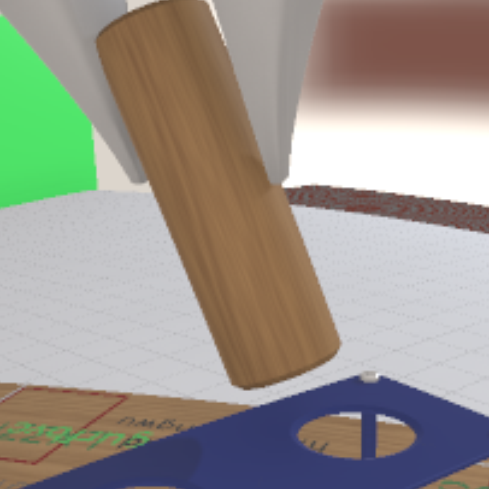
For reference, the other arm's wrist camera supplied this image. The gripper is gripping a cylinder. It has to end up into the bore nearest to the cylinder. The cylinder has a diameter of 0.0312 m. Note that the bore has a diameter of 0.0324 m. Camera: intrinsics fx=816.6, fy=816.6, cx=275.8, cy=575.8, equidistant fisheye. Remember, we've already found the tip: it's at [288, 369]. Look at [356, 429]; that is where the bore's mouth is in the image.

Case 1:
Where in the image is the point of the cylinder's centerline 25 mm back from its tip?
[254, 282]

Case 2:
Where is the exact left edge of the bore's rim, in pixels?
[297, 430]

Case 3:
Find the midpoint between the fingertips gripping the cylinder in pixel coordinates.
[206, 181]

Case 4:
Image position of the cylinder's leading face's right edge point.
[336, 352]

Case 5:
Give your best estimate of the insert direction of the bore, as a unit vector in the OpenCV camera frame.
[0.04, 0.83, 0.56]

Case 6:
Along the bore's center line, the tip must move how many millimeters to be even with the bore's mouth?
17 mm

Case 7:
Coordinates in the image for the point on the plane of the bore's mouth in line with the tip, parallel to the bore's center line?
[290, 427]

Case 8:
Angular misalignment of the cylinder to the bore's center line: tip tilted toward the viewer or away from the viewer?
Toward

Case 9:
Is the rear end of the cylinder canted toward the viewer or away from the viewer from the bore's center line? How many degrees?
7.7 degrees away

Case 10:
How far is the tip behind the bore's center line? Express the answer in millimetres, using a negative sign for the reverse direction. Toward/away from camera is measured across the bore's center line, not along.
2

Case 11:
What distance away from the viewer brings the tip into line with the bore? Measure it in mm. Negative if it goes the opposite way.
-2

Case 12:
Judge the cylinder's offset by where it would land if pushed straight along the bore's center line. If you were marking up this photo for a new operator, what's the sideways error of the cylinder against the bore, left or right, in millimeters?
Left, 18 mm

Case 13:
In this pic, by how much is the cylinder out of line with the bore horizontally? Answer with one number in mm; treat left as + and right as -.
+18 mm

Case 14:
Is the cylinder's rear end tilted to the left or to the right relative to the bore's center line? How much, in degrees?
18.9 degrees left

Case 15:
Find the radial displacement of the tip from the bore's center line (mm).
18
